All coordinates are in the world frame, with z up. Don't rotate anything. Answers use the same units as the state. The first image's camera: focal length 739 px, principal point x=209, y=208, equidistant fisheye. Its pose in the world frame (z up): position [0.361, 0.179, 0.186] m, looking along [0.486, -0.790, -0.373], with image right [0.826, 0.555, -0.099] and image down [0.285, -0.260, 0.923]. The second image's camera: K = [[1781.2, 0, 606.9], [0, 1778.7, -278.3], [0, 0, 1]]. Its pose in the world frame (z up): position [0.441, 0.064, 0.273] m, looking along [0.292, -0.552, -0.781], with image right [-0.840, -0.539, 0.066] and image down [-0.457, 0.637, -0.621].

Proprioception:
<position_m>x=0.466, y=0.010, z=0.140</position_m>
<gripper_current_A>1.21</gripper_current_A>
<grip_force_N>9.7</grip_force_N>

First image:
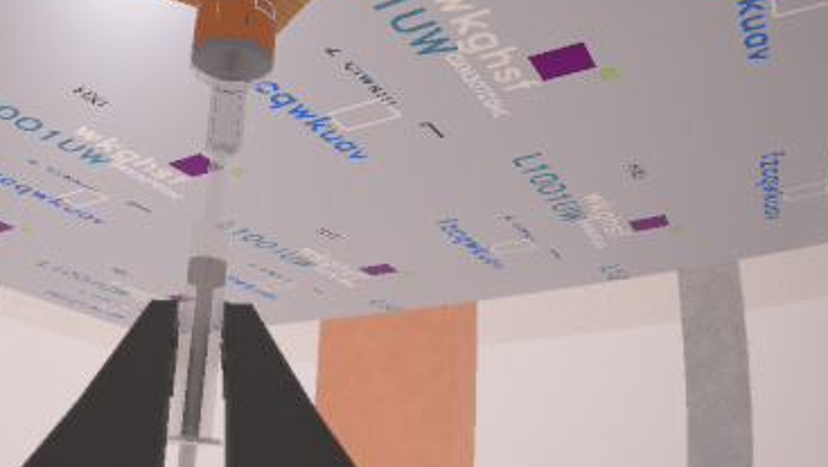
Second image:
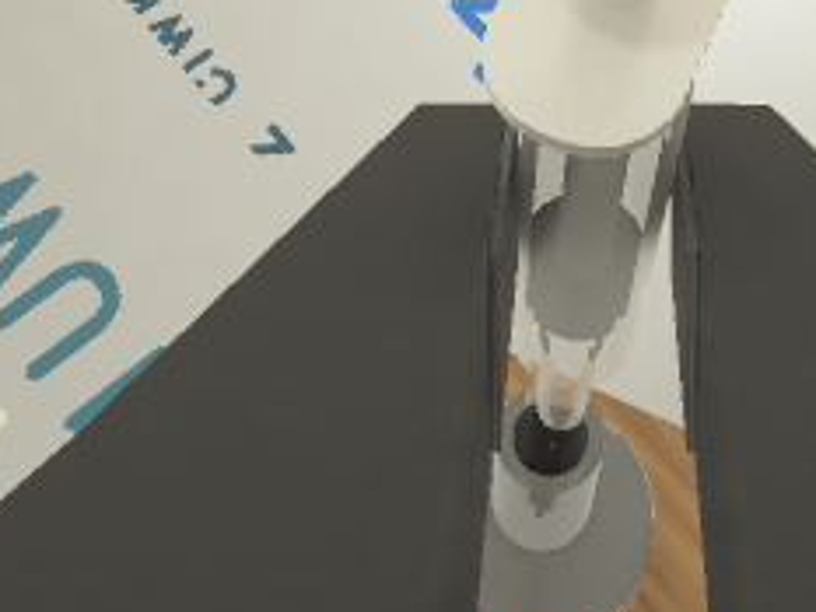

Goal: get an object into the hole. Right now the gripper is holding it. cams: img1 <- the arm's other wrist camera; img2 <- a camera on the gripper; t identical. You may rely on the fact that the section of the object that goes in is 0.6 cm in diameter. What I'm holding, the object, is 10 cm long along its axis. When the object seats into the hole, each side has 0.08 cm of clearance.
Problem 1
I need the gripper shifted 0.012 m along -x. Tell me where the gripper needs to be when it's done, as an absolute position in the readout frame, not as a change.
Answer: x=0.454, y=0.010, z=0.140
